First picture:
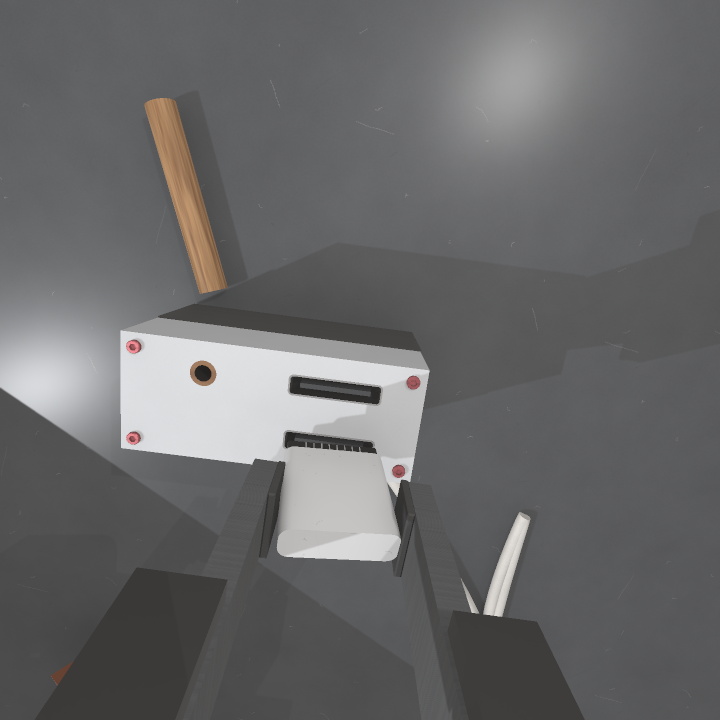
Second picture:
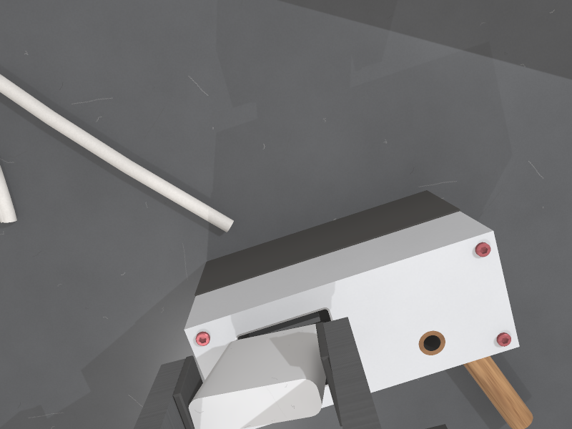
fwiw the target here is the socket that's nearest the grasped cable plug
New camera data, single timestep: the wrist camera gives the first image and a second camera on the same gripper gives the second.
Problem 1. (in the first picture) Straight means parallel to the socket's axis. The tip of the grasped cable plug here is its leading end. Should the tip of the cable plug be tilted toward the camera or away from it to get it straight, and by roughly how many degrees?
Away from the camera, 8°

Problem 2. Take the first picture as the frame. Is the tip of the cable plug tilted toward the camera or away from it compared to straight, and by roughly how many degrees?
Toward the camera, 8°

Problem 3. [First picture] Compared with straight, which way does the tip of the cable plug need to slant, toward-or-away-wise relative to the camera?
Away from the camera

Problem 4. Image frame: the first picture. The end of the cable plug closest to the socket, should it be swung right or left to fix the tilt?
It should be swung right.

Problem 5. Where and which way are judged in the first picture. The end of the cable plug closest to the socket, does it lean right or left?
It leans left.

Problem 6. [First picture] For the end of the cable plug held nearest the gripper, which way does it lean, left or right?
right

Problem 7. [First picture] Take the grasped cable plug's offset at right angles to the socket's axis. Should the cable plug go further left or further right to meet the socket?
left

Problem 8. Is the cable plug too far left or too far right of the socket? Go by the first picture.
right

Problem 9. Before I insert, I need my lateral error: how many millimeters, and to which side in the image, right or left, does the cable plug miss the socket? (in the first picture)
2 mm, right

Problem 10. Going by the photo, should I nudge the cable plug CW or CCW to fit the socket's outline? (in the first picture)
Nudge it 3° CCW.

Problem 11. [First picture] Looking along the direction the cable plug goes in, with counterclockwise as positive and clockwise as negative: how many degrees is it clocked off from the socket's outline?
-3°
